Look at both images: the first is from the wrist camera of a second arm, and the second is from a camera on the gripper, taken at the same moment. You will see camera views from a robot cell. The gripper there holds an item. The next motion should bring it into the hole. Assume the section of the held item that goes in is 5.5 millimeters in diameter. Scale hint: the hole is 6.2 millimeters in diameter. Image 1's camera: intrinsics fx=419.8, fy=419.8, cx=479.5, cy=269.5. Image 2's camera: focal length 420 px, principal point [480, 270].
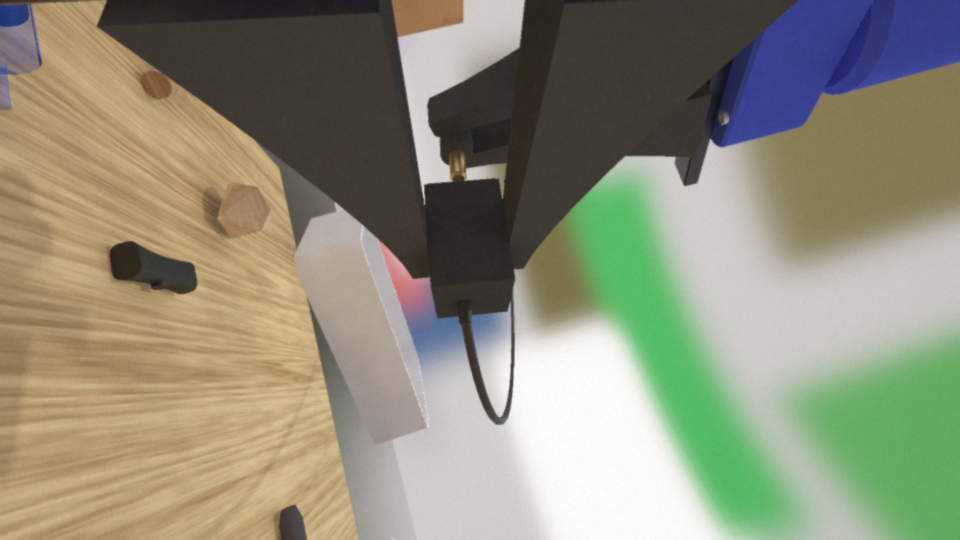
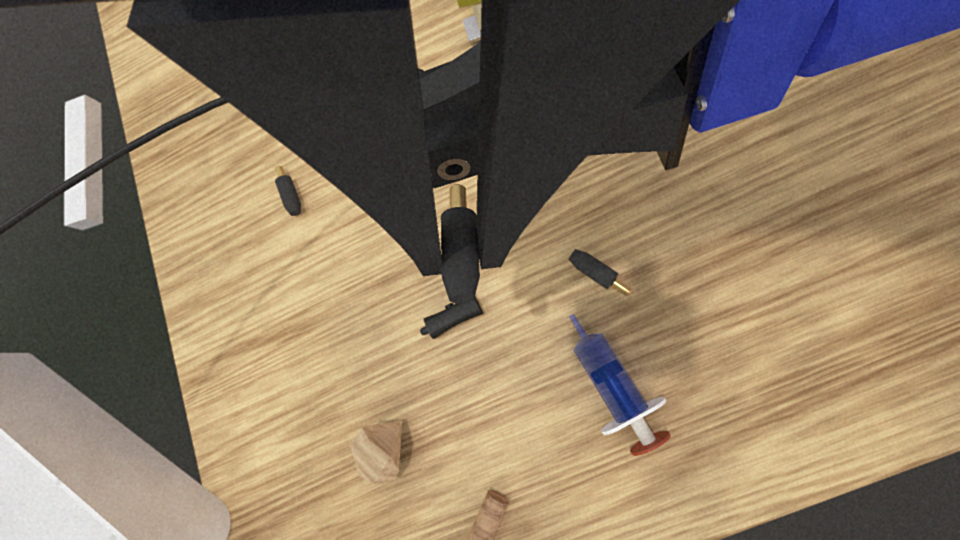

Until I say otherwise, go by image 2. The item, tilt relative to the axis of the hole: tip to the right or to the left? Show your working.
Tip at [457, 187]
30 mm back along its center line: [460, 272]
If it were straight, that would be at [471, 271]
The difference has a component of 11.2 px to the left
At about 3.39 px/mm, that's 11.2 / 3.39 = 3.3 mm
Its back end leans asin(3.3 / 30) = 6° that way, so its tip points to the right
Final answer: Right

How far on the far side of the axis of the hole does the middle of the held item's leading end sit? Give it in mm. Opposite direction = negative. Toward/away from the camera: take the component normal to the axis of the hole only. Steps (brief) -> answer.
Image 2: tip at [457, 187], hole at [453, 169]
Image 1: tip at [458, 179], hole at [453, 204]
Let g be the gap along the axis, d the offset away from image 2's camera, and s the offset to the right in image 2
s ≈ 0.2 mm
In image 2 it looks 5.7 mm out along the axis: 0.79 g + 0.61 d = 5.7
In image 1 it looks 2.5 mm across the axis (right is positive): -0.98 d - 0.2 s = 2.5
Solving: g = 9.2 mm, d = -2.6 mm
Final answer: -2.6

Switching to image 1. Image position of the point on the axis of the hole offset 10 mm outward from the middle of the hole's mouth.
[450, 178]

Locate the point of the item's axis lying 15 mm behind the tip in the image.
[456, 146]

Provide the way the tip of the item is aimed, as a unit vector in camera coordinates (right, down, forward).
[0.08, 0.85, -0.52]

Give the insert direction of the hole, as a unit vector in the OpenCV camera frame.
[0.11, 0.90, -0.43]

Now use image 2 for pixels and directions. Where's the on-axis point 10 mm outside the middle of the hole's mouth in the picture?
[458, 194]

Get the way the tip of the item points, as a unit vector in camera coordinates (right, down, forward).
[-0.05, -0.91, 0.41]

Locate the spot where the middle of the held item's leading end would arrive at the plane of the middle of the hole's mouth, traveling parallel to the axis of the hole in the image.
[453, 164]

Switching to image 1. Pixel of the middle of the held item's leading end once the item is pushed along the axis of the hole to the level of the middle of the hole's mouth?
[461, 202]
